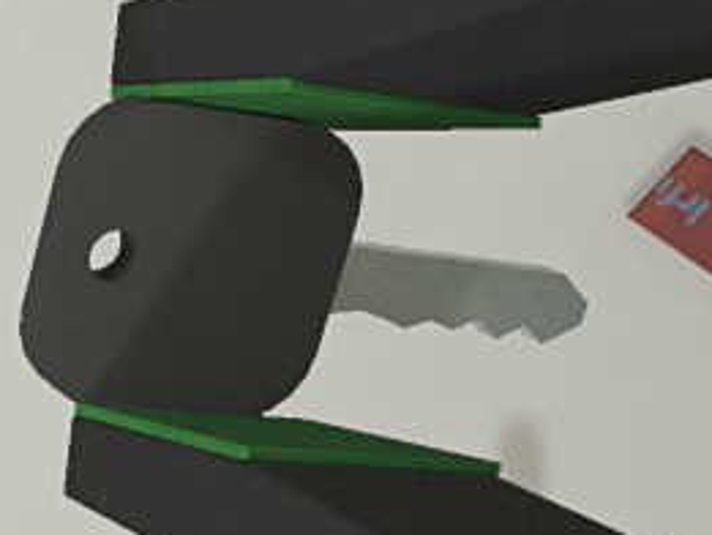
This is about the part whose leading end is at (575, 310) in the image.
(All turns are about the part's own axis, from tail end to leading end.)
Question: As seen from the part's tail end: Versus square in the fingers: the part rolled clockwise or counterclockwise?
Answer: clockwise
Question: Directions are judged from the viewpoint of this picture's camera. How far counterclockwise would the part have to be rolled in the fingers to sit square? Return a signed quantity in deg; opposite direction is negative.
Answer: 14.4
